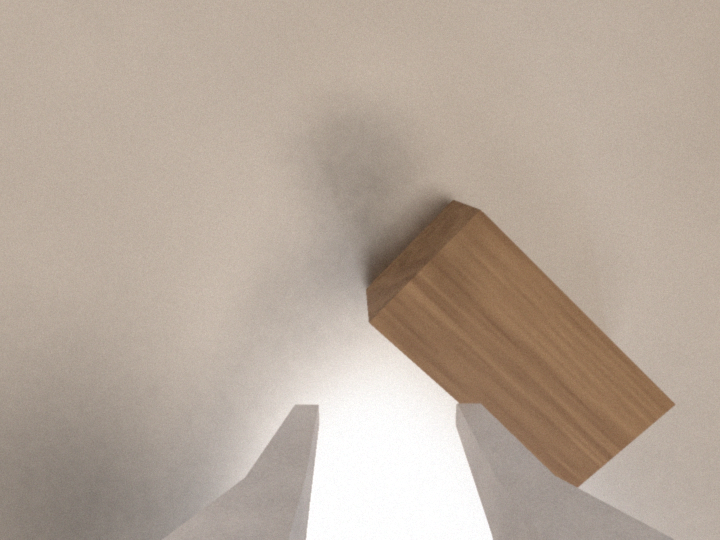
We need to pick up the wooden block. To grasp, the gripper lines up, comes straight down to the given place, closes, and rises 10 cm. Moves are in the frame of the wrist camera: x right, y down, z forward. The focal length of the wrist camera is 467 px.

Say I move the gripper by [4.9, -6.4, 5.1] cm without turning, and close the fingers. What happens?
A finger hits the wooden block on the way in.

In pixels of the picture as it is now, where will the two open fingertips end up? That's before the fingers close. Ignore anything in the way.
[450, 219] and [550, 219]

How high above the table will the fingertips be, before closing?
0.8 cm
